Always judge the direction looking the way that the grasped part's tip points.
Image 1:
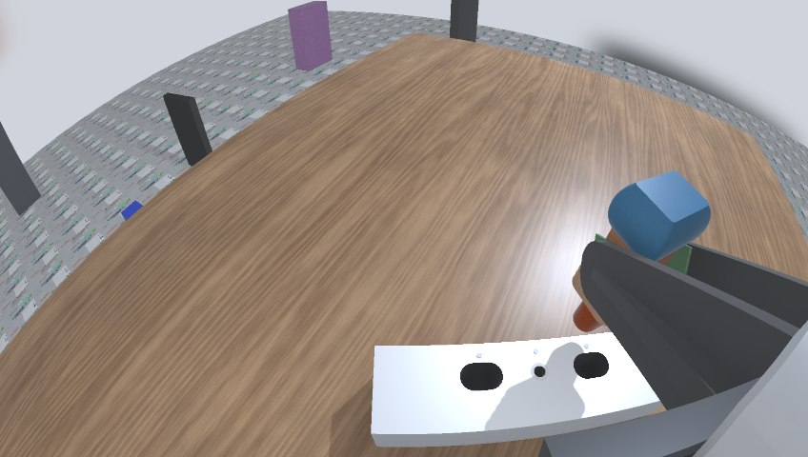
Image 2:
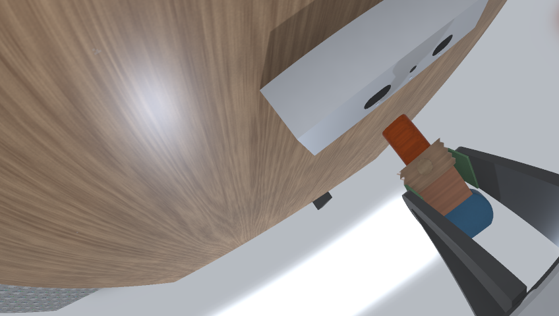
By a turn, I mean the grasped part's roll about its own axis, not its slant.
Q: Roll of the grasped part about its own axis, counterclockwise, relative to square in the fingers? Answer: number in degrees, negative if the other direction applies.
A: 20
